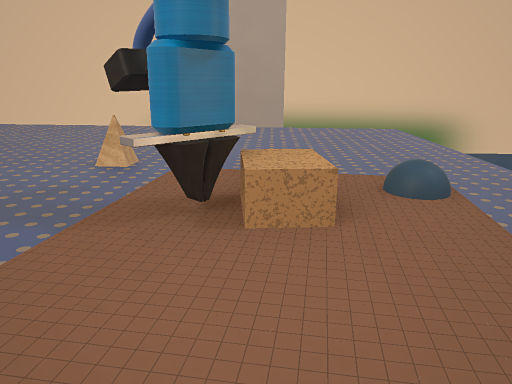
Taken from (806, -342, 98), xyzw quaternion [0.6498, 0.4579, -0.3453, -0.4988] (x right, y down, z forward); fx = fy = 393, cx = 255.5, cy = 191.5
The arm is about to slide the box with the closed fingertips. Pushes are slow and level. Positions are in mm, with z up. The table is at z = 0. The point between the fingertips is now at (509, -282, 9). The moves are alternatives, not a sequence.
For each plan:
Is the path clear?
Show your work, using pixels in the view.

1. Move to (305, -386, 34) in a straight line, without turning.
Path of the gripper's tip: (198, 199) to (71, 139)
Height above the table: 9 mm to 34 mm
Nothing is in the way.
Answer: Yes

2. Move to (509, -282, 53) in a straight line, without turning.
Path of the gripper's tip: (198, 199) to (196, 145)
Height above the table: 9 mm to 53 mm
Nothing is in the way.
Answer: Yes

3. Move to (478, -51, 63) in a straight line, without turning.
Path of the gripper's tip: (198, 199) to (413, 120)
Height above the table: 9 mm to 63 mm
After 15 mm, a finger hits the box at (241, 155).
Answer: No

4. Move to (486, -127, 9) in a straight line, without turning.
Path of the gripper's tip: (198, 199) to (349, 178)
Height above the table: 9 mm to 9 mm
After 13 mm, a finger hits the box at (241, 156).
Answer: No

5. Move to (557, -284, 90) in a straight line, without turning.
Path of the gripper's tip: (198, 199) to (206, 97)
Height above the table: 9 mm to 90 mm
Nothing is in the way.
Answer: Yes
